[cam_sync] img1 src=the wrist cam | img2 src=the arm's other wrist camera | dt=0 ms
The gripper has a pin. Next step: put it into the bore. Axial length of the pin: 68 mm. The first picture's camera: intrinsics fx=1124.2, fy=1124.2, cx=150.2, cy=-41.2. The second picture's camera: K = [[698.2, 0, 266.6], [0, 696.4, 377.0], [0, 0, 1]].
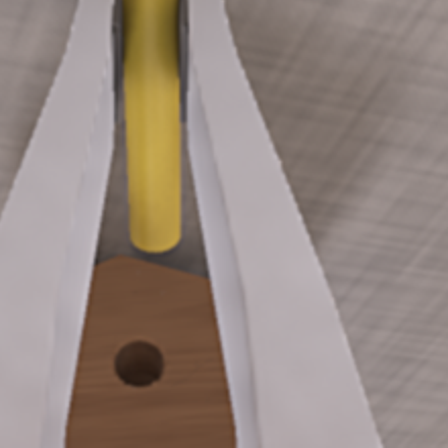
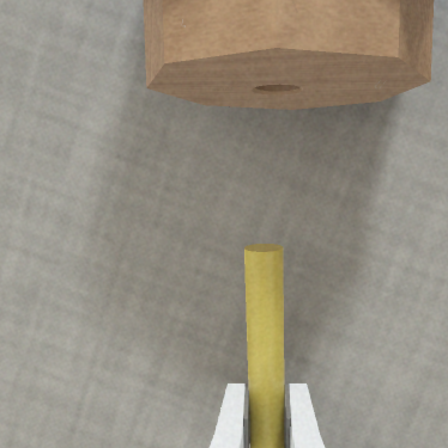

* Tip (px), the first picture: (155, 233)
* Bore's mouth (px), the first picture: (139, 361)
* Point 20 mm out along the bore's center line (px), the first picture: (138, 313)
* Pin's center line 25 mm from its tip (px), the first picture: (153, 139)
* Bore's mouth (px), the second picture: (277, 89)
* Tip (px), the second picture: (263, 247)
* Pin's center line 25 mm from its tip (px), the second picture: (265, 334)
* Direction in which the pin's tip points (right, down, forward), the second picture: [-0.02, -0.92, -0.39]
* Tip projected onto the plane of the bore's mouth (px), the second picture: (262, 95)
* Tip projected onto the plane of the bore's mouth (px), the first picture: (155, 332)

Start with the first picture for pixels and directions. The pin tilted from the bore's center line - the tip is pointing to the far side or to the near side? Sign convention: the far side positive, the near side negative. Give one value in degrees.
-11

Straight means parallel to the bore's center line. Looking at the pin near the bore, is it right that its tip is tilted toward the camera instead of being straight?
Yes

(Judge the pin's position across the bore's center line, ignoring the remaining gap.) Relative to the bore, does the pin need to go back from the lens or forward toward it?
Forward toward the lens, 7.1 mm.

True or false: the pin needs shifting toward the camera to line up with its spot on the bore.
True

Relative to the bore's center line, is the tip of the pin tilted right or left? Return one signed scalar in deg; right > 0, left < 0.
1

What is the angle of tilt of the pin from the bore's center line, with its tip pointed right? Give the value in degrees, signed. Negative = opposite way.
1
